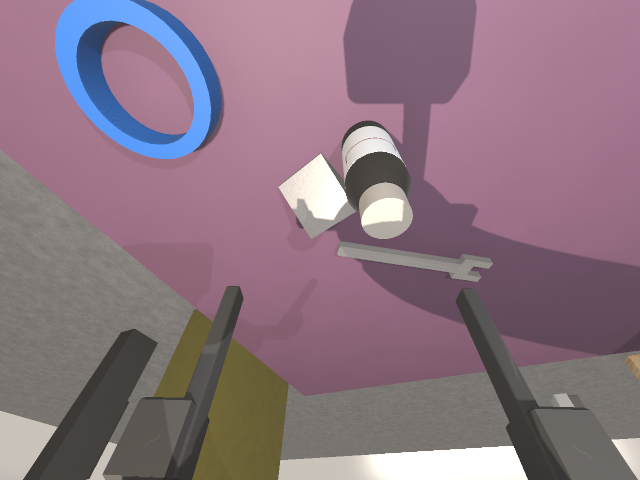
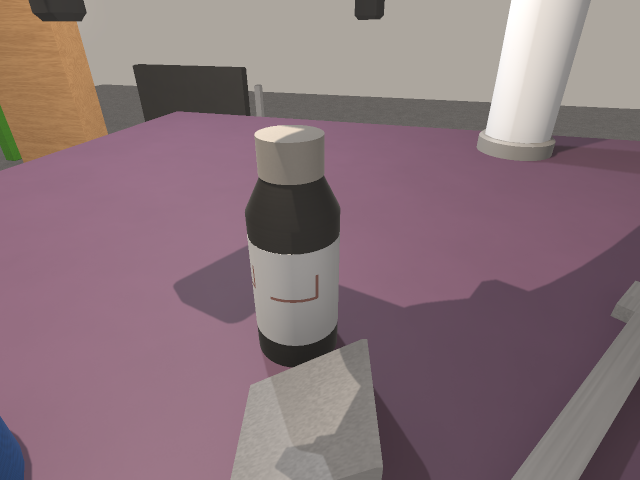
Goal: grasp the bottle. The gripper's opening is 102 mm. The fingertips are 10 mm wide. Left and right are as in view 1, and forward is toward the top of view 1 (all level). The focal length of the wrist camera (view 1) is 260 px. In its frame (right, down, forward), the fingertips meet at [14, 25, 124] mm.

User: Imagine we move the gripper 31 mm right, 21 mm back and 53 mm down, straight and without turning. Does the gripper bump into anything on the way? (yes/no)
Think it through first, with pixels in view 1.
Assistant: Path of the gripper's tip: [348, 292] to [387, 249]
Height above the table: 150 mm to 97 mm
Nothing is in the way.
Answer: no

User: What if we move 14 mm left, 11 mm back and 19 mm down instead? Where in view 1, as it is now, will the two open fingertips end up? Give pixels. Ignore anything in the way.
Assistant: [229, 276] and [411, 278]

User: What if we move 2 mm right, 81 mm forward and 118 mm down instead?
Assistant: [268, 60] and [433, 57]
